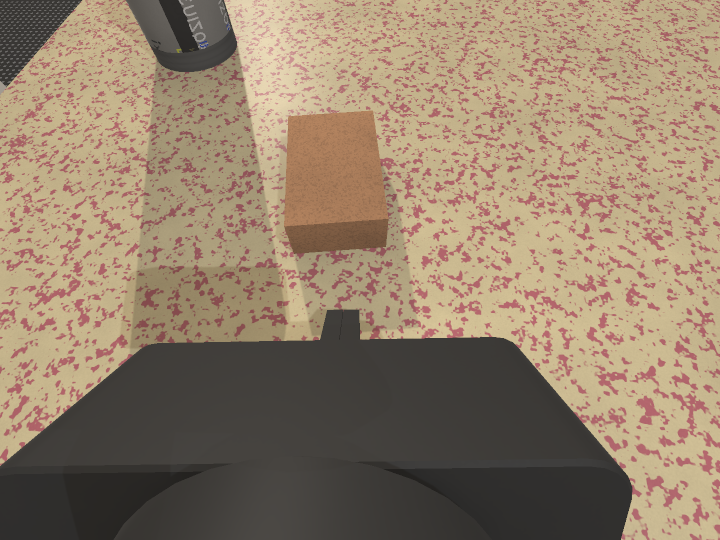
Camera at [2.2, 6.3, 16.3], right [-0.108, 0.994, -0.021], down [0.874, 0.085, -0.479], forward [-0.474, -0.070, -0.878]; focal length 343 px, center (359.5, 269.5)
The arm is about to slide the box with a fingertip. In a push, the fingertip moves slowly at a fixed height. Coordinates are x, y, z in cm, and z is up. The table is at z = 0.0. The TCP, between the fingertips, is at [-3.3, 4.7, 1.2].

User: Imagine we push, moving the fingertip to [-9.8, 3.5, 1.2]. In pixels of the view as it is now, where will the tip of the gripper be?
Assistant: [337, 208]

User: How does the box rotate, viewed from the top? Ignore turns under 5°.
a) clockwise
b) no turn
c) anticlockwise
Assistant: b

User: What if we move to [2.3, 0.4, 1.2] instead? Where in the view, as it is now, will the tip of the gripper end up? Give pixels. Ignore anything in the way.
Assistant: [220, 441]
